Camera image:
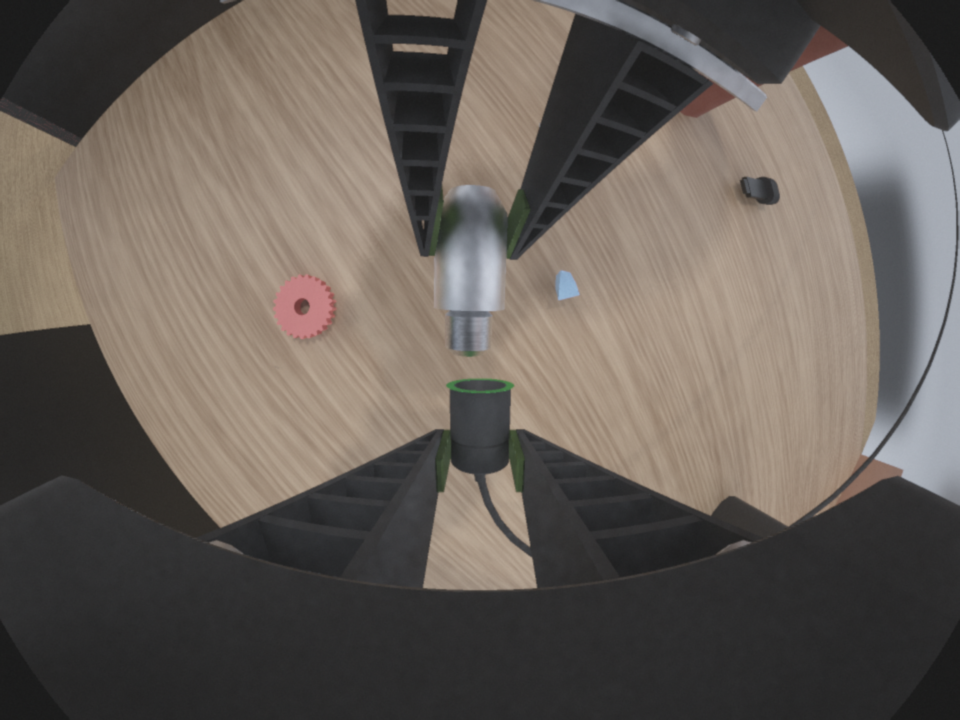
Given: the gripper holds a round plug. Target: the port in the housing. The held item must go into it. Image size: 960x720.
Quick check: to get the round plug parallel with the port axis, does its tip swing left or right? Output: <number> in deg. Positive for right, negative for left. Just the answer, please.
1
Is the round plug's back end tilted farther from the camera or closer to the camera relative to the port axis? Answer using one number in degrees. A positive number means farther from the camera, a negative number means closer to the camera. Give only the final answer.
-5
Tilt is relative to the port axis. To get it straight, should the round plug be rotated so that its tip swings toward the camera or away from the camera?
Toward the camera
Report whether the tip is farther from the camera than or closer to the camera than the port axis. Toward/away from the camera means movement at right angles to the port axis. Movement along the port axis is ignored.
farther
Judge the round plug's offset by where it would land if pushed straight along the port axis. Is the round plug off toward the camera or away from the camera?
away from the camera
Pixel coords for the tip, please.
[467, 353]
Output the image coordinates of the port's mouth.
[480, 385]
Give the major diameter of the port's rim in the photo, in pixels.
53 px
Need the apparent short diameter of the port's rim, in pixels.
11 px
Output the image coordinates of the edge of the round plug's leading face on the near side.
[467, 356]
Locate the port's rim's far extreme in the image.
[479, 379]
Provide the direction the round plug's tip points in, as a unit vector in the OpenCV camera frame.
[-0.03, 0.97, 0.23]
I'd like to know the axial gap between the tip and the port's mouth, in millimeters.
7.7 mm
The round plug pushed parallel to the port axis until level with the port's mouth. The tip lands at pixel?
[467, 377]
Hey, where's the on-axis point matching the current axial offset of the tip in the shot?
[480, 357]
